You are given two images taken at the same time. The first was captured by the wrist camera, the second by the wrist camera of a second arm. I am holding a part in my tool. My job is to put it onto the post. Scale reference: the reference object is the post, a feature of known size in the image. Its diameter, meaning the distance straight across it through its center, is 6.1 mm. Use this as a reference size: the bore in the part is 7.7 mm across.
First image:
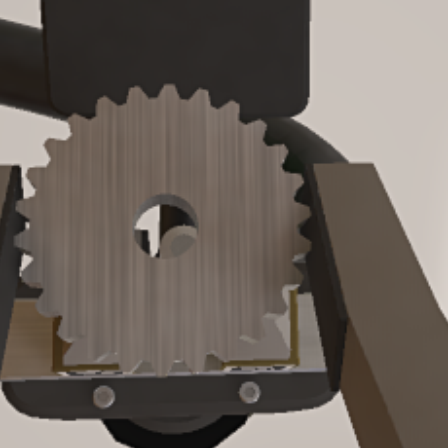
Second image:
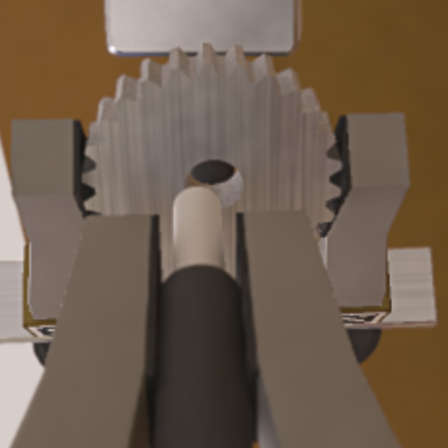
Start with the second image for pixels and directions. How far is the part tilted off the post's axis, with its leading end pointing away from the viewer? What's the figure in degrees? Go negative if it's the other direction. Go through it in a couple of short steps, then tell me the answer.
Leading end at [214, 185]
10 mm back along its center line: [211, 151]
If it were straight, that would be at [211, 149]
The difference has a component of 2.3 px away from the viewer
At about 6.22 px/mm, that's 2.3 / 6.22 = 0.4 mm
Its rear end leans asin(0.4 / 10) = 2° that way, so its leading end points toward the viewer
=> -2
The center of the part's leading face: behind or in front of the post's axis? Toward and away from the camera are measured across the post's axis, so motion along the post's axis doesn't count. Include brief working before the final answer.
Leading end at [214, 185], post at [197, 201]
Gap along the axis ≈ 2.1 mm
Pushed straight on, it lands at [214, 193]
Its miss has a component of 7.2 px toward the viewer
Scale that way ≈ 6.51 px/mm
Offset = 7.2 / 6.51 = 1.1 mm
=> in front
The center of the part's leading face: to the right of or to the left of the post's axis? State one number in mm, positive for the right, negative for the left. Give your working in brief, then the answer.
Leading end at [214, 185], post at [197, 201]
Gap along the axis ≈ 2.1 mm
Pushed straight on, it lands at [214, 193]
Its miss has a component of 17.6 px to the right
Scale that way ≈ 7.66 px/mm
Offset = 17.6 / 7.66 = 2.3 mm
=> 2.3
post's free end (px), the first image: [183, 247]
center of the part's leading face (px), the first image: [165, 235]
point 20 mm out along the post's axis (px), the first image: [186, 214]
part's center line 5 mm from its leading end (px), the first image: [165, 229]
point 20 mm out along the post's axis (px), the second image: [195, 130]
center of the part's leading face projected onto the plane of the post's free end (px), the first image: [165, 238]
